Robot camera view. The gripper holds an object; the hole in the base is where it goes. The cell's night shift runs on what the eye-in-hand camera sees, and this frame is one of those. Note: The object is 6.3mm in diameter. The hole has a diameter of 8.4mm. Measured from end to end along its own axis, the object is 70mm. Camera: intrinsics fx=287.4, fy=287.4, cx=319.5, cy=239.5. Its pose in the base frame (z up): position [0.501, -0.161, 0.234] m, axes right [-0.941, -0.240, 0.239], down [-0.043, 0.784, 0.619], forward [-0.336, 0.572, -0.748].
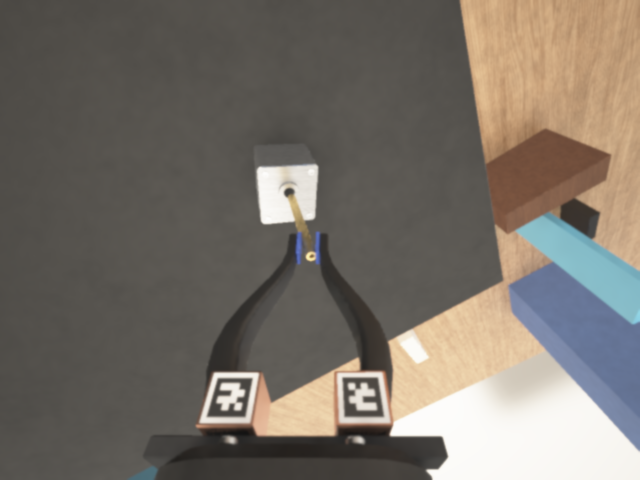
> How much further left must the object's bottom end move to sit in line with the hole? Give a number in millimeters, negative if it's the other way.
0.6
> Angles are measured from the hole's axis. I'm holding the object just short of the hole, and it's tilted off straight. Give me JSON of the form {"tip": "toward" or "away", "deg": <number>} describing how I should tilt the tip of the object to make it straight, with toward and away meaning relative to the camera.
{"tip": "toward", "deg": 2}
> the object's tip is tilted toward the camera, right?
no
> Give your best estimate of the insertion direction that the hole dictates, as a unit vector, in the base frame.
[0.00, 0.00, -1.00]
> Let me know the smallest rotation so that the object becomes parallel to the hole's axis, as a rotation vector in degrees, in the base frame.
[-2, 0, 0]
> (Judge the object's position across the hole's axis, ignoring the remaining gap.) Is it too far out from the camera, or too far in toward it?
Too far out from the camera, 4.1 mm.
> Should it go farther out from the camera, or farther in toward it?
Farther in toward the camera, 4.1 mm.
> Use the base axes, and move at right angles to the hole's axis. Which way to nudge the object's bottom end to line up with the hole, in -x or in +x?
+x
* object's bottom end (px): (291, 197)
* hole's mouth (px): (289, 192)
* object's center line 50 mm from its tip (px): (304, 236)
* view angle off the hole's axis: 31°
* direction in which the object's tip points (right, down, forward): [-0.24, -0.59, 0.77]
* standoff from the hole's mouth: 1.2 mm
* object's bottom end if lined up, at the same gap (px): (289, 193)
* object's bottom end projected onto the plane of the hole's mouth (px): (291, 197)
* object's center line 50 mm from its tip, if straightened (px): (304, 238)
